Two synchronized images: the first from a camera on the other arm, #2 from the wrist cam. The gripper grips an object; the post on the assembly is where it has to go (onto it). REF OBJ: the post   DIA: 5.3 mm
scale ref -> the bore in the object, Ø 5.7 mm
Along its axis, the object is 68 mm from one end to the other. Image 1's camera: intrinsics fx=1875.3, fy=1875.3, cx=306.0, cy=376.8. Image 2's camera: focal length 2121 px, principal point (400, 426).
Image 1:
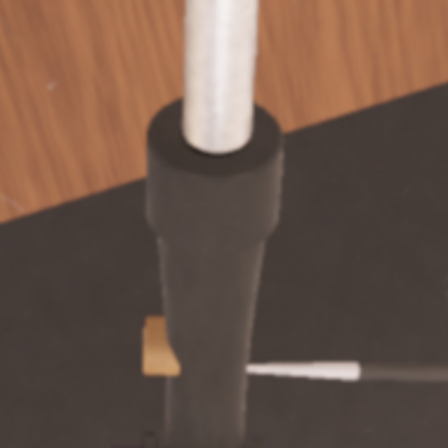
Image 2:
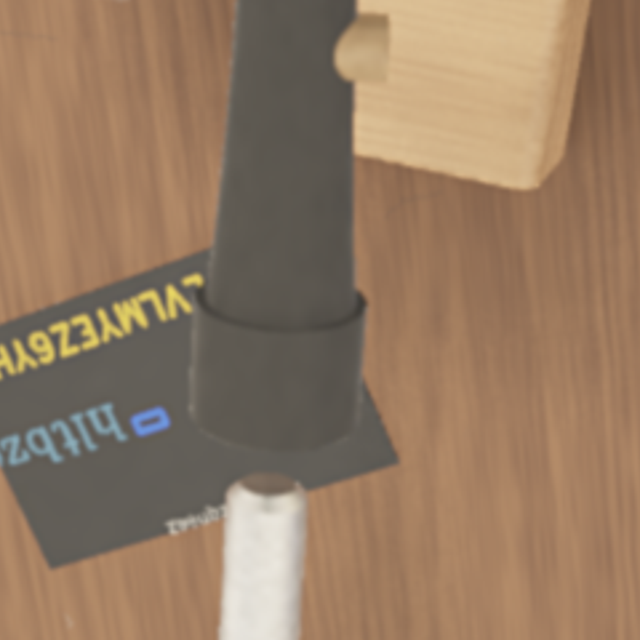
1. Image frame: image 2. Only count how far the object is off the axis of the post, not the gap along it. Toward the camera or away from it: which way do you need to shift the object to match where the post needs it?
Toward
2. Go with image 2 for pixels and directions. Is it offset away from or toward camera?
Away
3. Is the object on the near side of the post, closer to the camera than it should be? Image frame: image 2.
No
